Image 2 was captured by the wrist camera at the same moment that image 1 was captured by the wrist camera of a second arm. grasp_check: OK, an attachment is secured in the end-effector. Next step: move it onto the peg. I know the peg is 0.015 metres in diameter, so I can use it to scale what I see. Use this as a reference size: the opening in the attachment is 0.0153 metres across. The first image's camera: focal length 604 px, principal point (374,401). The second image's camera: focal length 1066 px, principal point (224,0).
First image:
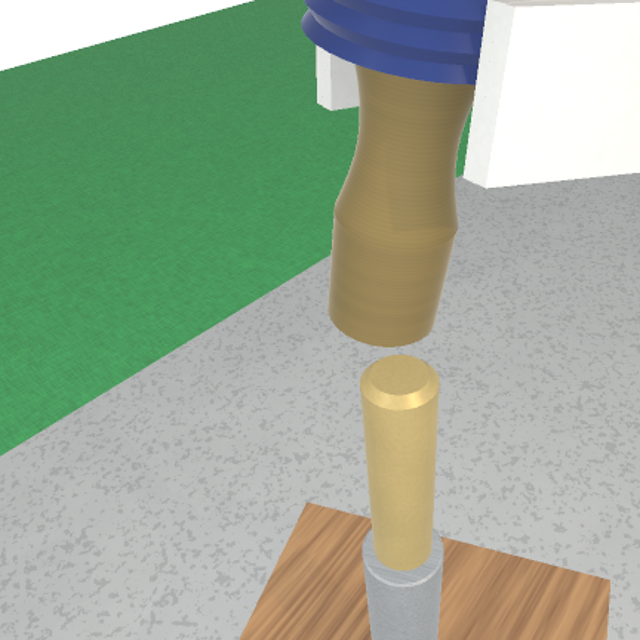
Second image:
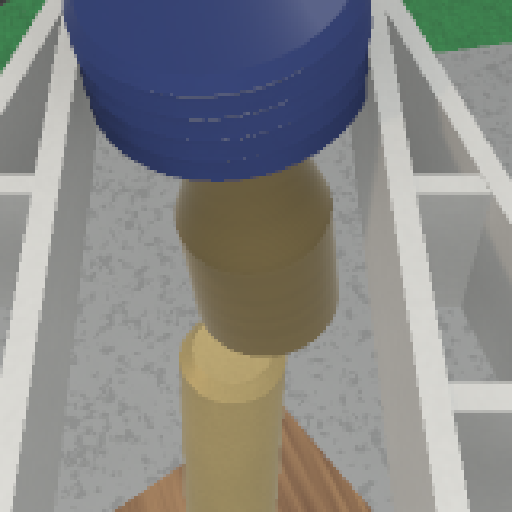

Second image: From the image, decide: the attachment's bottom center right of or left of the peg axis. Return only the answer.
Right
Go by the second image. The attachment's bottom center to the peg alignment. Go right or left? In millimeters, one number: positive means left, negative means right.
5
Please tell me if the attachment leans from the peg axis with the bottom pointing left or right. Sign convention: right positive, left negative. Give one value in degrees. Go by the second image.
7
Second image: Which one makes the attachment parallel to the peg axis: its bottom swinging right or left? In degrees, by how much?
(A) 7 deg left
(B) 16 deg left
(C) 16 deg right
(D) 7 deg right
A
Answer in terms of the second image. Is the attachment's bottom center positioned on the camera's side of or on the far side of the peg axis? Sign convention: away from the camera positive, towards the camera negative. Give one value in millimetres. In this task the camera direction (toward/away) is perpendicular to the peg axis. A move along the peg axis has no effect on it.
0
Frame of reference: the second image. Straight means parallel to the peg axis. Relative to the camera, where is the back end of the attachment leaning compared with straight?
Toward the camera
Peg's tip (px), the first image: (399,374)
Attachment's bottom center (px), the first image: (381,311)
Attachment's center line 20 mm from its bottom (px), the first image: (397,209)
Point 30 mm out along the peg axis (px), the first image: (396,228)
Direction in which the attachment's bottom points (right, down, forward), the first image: [-0.11, 0.67, 0.73]
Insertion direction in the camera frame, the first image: [0.04, 0.70, 0.71]
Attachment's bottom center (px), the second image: (267,292)
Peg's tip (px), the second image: (232,347)
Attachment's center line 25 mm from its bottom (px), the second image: (247,176)
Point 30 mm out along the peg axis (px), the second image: (234,199)
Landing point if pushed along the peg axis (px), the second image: (265,346)
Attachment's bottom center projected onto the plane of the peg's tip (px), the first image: (383,362)
